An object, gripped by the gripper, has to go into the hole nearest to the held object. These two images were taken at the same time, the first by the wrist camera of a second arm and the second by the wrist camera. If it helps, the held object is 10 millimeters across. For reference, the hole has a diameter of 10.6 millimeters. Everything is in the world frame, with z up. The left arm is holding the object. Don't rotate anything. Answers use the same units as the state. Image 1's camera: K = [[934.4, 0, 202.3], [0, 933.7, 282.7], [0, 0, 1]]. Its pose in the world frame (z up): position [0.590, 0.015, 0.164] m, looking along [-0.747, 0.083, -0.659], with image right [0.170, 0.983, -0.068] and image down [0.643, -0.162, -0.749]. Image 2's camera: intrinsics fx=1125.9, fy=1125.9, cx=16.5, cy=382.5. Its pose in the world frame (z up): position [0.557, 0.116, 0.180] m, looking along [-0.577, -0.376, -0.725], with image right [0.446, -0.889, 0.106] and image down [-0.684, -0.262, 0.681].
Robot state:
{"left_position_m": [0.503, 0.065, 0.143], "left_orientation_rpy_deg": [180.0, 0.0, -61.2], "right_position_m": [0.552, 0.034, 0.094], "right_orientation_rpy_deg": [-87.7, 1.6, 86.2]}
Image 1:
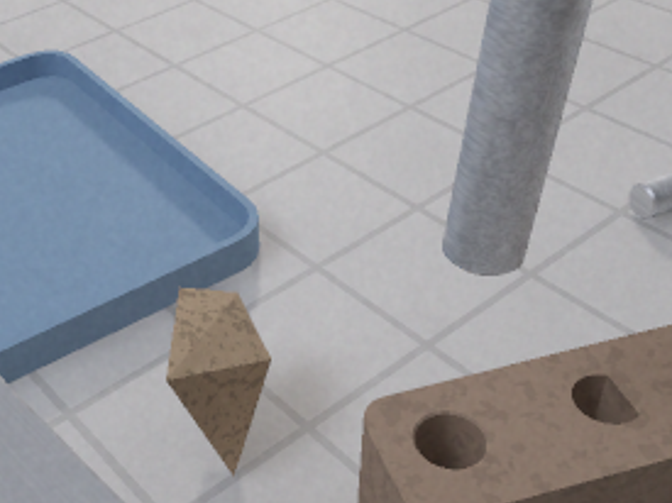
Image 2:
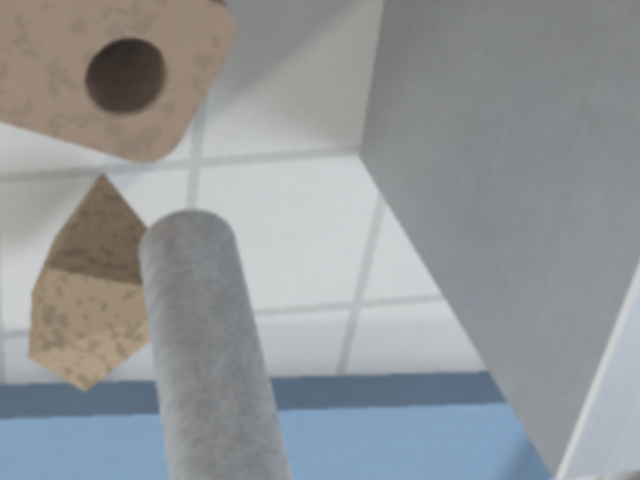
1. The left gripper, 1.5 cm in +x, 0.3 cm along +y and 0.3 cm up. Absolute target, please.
[0.518, 0.068, 0.146]
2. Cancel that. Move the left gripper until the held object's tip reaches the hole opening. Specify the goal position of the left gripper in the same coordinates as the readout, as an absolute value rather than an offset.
[0.503, 0.065, 0.107]
